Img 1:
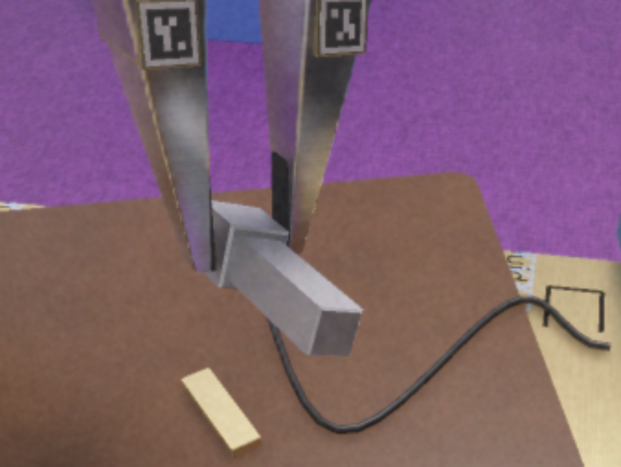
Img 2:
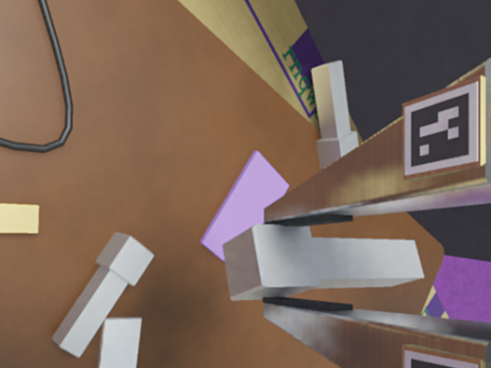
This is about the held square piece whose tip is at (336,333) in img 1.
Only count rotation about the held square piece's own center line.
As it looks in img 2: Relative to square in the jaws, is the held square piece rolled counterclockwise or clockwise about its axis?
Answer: counterclockwise
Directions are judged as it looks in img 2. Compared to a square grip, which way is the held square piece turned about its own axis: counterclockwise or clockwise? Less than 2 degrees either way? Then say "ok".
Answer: counterclockwise
